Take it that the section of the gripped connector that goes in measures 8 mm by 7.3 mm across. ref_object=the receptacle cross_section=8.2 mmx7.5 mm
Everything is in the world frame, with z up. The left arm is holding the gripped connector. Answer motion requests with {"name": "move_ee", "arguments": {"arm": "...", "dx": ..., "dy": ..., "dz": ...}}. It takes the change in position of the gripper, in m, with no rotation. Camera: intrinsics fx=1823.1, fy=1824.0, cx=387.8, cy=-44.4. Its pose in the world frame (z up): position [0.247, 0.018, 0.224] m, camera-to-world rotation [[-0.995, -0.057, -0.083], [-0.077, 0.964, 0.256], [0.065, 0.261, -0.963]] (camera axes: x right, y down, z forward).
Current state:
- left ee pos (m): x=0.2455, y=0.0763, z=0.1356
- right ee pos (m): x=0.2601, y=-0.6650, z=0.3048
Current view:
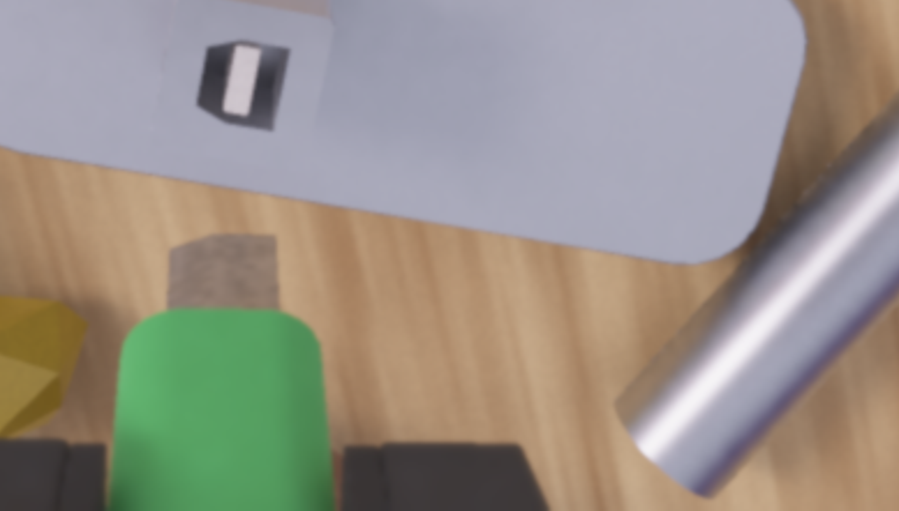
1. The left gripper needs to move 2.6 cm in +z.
{"name": "move_ee", "arguments": {"arm": "left", "dx": 0.0000, "dy": 0.0000, "dz": 0.0260}}
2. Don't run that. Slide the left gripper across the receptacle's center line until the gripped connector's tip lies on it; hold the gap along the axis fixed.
{"name": "move_ee", "arguments": {"arm": "left", "dx": -0.0009, "dy": -0.0005, "dz": 0.0000}}
